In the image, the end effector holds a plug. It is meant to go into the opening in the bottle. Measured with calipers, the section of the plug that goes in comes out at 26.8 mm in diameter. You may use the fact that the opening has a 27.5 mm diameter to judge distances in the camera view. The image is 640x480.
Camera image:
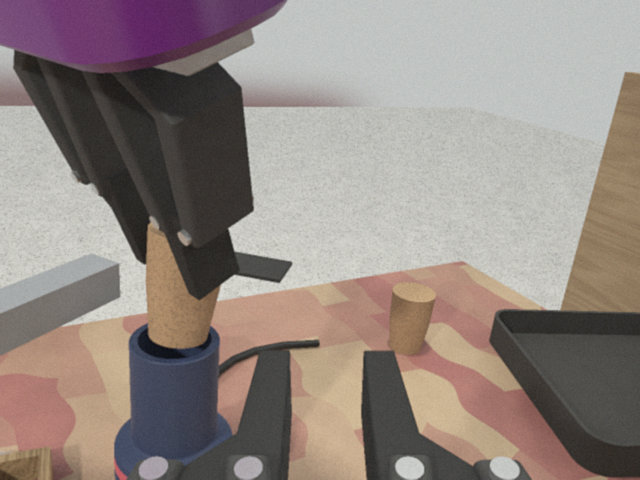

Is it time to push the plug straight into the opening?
No. Swing the plug's top 5.1 deg to the left and 4.8 deg nearer to the camera, pivoting on its lower end. Move the plug 1.1 mm to the left and 2.5 mm further from the camera. Then slide it straight in.
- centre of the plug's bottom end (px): [178, 334]
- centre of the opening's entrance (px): [175, 338]
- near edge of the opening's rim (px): [174, 359]
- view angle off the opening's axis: 58.6 deg
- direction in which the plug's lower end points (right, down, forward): [-0.16, 0.95, 0.27]
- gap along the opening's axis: 3.2 mm
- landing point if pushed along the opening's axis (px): [178, 342]
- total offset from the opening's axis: 2.7 mm
